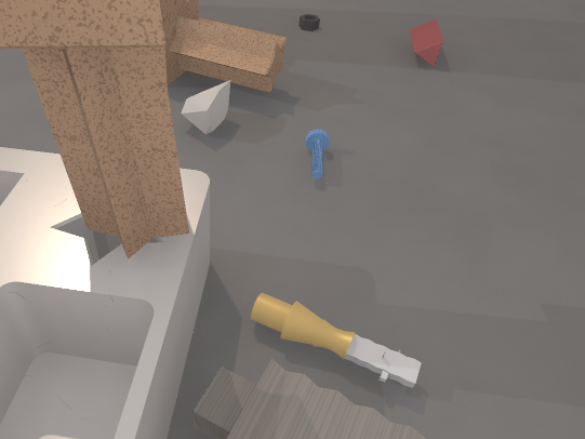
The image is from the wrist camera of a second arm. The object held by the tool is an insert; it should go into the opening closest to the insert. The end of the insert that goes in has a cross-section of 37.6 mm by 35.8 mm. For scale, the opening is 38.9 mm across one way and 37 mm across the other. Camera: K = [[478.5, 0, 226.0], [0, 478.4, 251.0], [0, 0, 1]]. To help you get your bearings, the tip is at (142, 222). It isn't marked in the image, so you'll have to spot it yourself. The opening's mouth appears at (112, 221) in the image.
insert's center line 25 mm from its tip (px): (128, 166)
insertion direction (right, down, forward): [-0.03, 0.69, 0.72]
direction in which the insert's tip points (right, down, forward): [0.06, 0.70, 0.72]
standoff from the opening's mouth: 1.5 mm
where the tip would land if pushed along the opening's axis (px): (142, 225)
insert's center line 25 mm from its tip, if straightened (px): (134, 166)

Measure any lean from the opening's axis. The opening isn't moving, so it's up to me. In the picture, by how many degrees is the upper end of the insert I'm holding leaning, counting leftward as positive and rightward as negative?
4°

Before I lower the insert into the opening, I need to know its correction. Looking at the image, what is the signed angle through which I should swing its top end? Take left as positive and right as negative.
-4°

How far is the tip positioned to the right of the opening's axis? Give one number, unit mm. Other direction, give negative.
10.8

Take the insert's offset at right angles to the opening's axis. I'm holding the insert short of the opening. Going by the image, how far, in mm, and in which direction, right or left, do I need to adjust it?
10.8 mm, left

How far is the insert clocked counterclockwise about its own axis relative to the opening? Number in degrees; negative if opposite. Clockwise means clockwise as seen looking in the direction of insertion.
3

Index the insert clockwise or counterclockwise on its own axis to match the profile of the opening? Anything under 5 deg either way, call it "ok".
ok

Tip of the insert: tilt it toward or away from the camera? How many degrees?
Away, 2°

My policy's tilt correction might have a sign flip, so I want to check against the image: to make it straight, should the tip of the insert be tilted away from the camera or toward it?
The tip should be tilted away from the camera.

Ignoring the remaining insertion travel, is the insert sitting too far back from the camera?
No.
